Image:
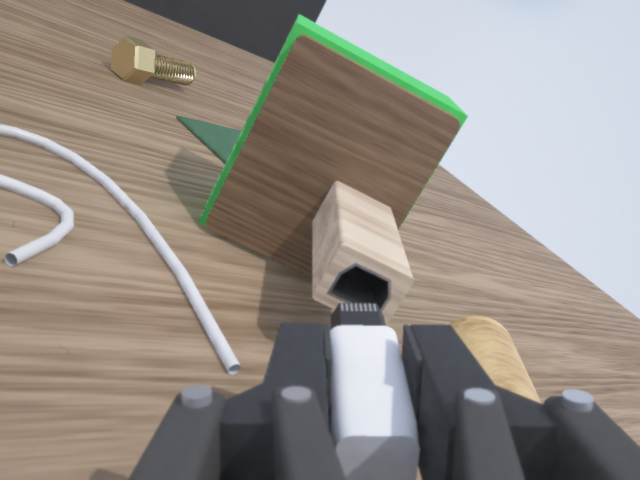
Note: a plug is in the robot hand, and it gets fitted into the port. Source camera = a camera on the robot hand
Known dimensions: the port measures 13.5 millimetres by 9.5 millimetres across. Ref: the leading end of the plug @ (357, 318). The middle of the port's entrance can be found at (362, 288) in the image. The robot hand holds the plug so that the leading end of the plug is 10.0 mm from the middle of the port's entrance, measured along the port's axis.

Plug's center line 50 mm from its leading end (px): (376, 462)
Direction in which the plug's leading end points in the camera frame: [-0.01, -0.40, 0.92]
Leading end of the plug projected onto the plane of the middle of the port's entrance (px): (354, 299)
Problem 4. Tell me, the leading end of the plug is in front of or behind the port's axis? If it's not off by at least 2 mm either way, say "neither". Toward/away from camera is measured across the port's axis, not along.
Behind
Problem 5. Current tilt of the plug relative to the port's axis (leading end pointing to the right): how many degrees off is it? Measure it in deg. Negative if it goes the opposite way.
0
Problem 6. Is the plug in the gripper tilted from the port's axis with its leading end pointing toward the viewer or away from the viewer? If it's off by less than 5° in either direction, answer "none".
none
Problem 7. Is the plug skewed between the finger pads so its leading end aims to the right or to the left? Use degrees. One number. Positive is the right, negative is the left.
0
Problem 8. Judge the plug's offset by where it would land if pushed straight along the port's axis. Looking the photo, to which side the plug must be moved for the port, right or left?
Right
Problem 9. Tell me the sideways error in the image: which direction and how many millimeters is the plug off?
Left, 2 mm
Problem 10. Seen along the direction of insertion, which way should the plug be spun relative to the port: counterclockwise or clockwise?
It should be spun clockwise.
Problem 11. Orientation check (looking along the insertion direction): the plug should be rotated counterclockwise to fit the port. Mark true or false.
False
